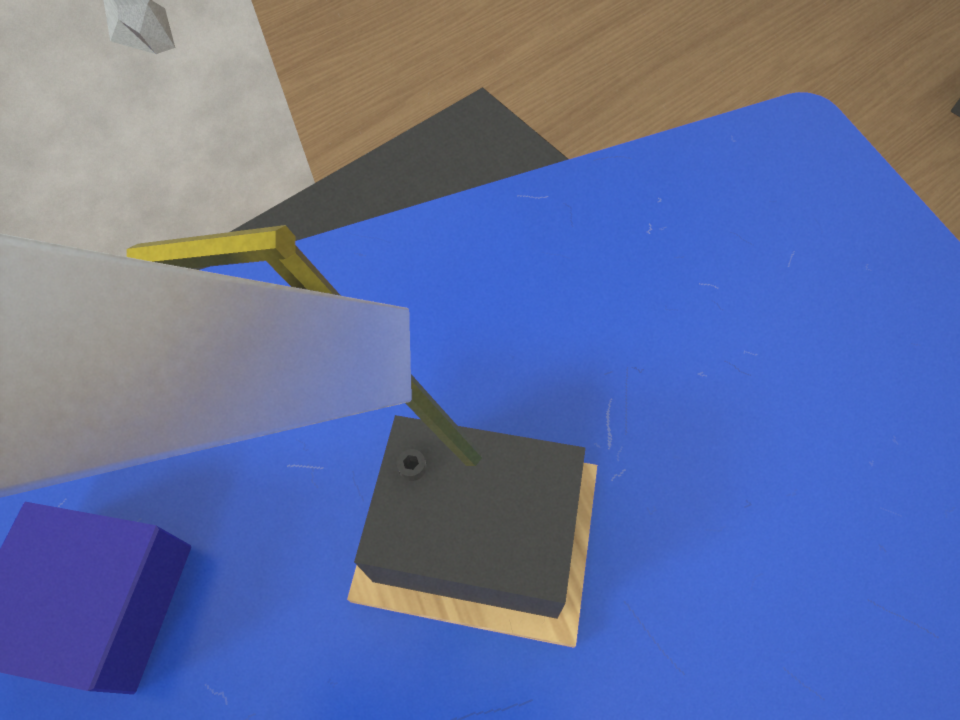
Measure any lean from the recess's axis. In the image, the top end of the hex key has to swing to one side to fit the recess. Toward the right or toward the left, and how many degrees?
Toward the right, 18°

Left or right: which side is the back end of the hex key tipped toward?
Left

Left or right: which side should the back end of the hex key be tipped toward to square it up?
Right

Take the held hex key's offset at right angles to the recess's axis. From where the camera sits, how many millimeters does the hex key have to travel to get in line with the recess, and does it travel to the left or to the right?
16 mm, to the left

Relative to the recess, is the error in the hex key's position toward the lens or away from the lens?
Toward the lens

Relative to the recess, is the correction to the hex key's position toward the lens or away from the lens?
Away from the lens

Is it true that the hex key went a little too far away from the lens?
No

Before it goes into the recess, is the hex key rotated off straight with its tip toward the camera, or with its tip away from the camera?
It's rotated with its tip toward the camera.

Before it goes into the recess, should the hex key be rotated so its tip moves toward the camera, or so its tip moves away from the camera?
It should be rotated so its tip moves away from the camera.

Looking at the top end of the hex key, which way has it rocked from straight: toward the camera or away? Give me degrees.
Away from the camera, 10°
